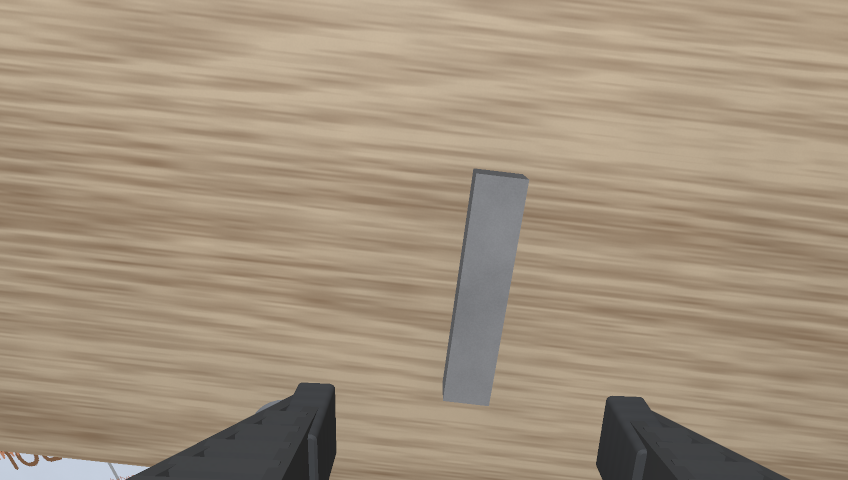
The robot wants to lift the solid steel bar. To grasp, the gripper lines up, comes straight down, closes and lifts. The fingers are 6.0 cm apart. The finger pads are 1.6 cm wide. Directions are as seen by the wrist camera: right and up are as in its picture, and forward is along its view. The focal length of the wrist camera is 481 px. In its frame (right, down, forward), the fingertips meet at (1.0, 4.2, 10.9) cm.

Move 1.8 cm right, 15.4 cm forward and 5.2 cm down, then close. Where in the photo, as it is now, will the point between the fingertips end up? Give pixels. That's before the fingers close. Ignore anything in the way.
(475, 412)

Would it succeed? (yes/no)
no

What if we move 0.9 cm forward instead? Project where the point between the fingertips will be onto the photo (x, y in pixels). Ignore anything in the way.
(464, 411)

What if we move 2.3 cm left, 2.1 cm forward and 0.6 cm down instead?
(375, 418)

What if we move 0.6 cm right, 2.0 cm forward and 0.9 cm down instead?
(483, 432)
